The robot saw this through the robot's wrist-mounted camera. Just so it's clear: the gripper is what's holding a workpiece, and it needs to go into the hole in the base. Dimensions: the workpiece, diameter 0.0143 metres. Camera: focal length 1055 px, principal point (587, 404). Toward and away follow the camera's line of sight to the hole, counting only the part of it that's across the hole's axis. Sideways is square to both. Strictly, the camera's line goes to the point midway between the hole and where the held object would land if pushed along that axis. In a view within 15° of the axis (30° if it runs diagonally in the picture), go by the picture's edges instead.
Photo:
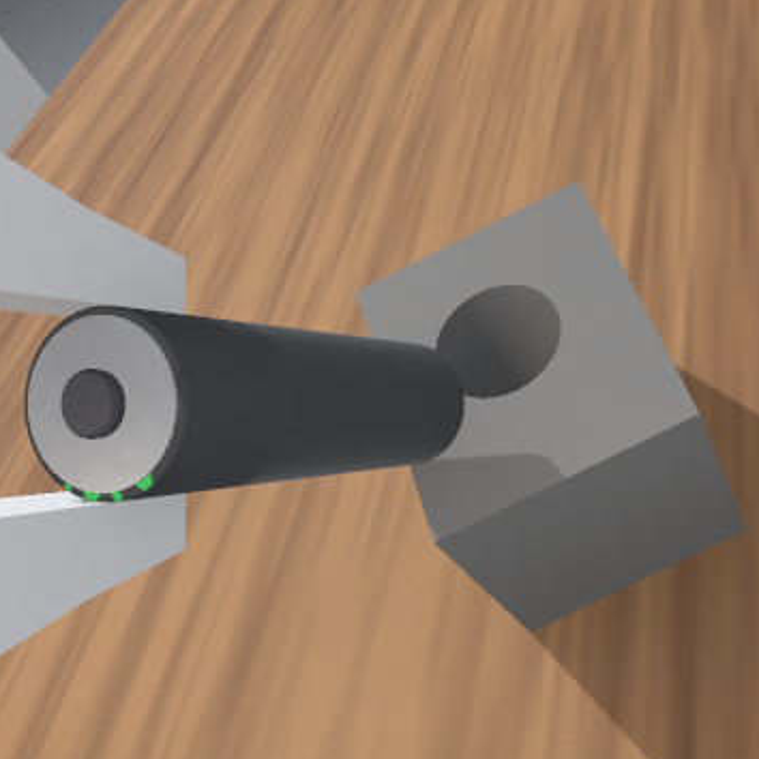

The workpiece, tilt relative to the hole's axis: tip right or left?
right
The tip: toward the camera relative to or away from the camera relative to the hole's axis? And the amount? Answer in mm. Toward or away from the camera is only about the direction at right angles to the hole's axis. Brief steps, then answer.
Tip at (409, 404), hole at (497, 339)
Gap along the axis ≈ 3.3 mm
Pushed straight in, it lands at (421, 417)
Its miss has a component of 16.9 px toward the camera
Scale that way ≈ 6.44 px/mm
Offset = 16.9 / 6.44 = 2.6 mm
Answer: toward, 2.6 mm
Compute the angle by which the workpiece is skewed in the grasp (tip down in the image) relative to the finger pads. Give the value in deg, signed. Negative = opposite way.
0
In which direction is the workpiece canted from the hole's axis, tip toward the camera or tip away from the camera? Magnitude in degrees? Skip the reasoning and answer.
away, 23°
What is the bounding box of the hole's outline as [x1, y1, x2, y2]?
[435, 285, 560, 397]
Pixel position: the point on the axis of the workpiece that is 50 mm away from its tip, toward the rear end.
(99, 404)
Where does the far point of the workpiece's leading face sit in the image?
(369, 362)
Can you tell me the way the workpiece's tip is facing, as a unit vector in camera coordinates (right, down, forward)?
[0.28, 0.00, 0.96]
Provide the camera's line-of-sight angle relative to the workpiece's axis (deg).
26°
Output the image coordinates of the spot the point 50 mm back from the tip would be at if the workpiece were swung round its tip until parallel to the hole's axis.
(140, 94)
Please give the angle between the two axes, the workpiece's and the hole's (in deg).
29°
